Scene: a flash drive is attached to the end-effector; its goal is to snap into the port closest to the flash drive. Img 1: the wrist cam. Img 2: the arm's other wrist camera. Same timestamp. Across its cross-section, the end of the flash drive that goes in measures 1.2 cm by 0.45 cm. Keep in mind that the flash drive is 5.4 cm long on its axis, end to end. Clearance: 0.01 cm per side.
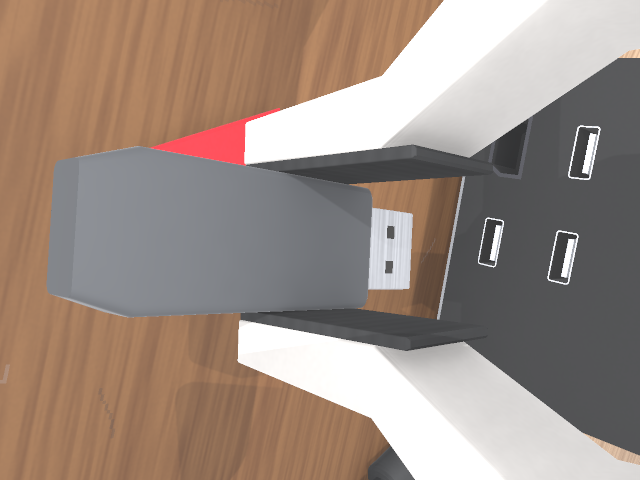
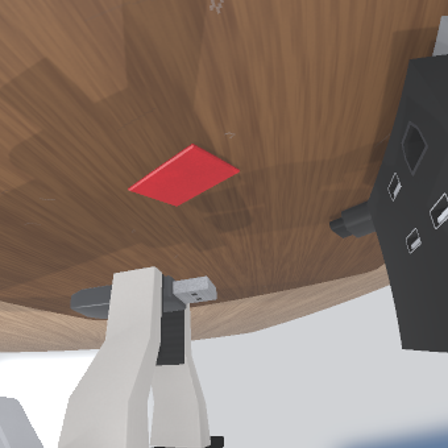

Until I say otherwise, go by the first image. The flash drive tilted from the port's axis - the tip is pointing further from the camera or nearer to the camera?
Nearer
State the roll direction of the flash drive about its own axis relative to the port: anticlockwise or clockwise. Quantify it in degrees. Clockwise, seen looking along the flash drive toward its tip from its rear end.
10° anticlockwise
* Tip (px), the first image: (400, 250)
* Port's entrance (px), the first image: (562, 257)
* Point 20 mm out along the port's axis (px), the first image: (529, 257)
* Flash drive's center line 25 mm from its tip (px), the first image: (285, 242)
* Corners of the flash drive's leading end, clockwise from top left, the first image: (391, 213), (413, 213), (410, 289), (387, 287)
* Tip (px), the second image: (212, 288)
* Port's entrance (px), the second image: (412, 241)
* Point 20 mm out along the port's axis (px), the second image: (359, 255)
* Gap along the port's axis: 70.5 mm
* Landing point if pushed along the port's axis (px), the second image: (414, 240)
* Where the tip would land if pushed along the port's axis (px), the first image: (563, 252)
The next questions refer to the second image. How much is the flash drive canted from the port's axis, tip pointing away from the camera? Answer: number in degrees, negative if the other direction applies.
1
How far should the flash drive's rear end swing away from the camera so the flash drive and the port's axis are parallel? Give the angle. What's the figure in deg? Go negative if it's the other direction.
1
